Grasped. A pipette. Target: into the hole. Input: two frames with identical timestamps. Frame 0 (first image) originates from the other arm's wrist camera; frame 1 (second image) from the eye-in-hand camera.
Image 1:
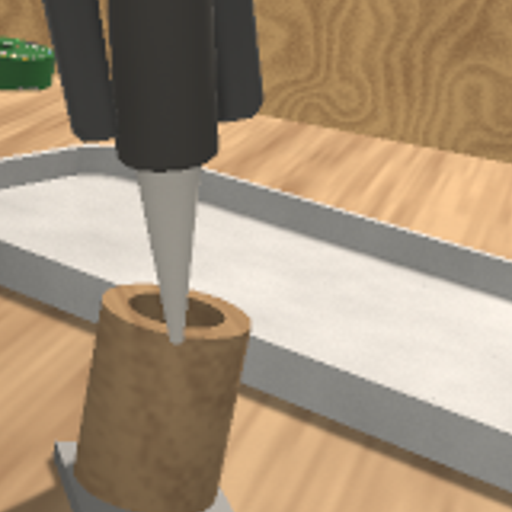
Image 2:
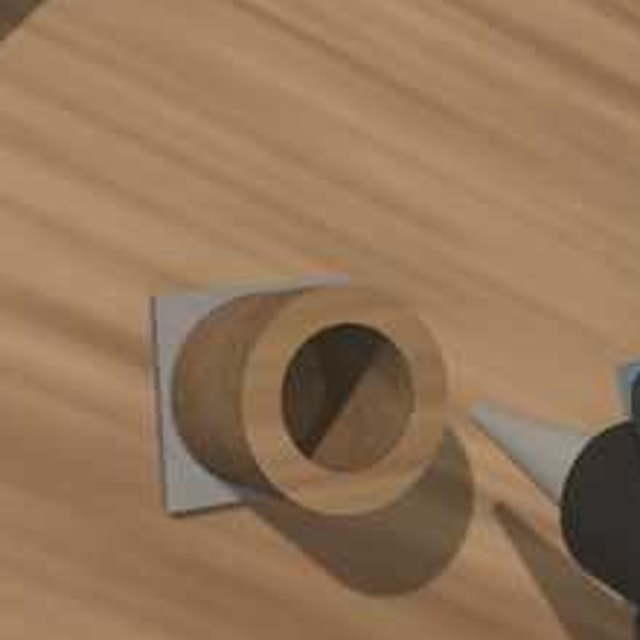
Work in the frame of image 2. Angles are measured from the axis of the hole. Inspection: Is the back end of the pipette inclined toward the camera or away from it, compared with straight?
The back end is inclined 3.2° away from the camera.
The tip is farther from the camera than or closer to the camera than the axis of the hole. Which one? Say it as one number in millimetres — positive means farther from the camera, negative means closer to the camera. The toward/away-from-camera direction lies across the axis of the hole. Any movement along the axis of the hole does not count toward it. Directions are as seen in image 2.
+16.2
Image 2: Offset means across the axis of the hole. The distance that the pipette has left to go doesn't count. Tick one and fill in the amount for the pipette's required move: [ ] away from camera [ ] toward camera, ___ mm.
Toward camera, 16.2 mm
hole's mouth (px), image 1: [176, 309]
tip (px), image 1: [176, 341]
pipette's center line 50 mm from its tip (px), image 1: [161, 31]
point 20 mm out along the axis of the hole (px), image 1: [197, 197]
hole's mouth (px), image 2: [348, 396]
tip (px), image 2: [477, 412]
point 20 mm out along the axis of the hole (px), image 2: [420, 403]
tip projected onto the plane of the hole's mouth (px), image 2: [475, 412]
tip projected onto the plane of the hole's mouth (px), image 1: [176, 343]
